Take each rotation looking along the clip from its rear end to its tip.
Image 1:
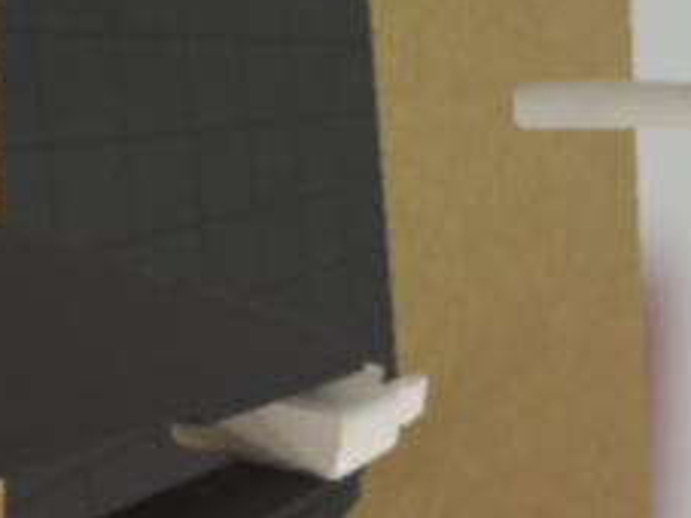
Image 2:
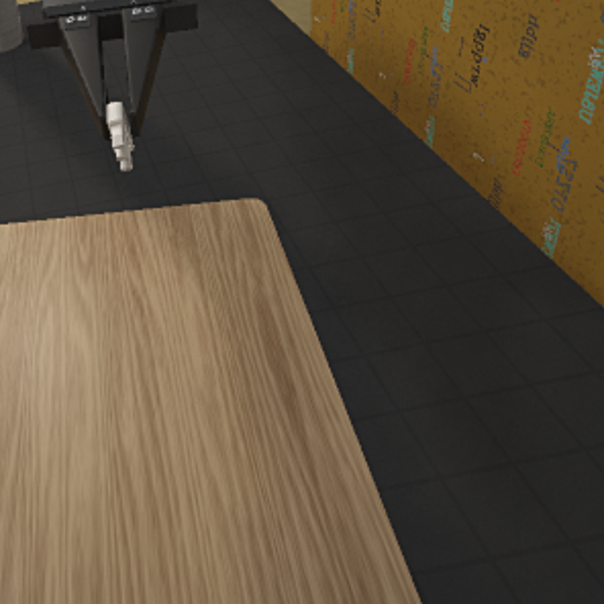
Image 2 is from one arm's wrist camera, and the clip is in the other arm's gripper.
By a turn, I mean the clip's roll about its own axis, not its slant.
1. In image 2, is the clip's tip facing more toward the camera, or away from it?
toward
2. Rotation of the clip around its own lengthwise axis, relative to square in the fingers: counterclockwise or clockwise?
clockwise
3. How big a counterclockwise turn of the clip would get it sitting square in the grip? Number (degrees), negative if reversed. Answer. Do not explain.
10
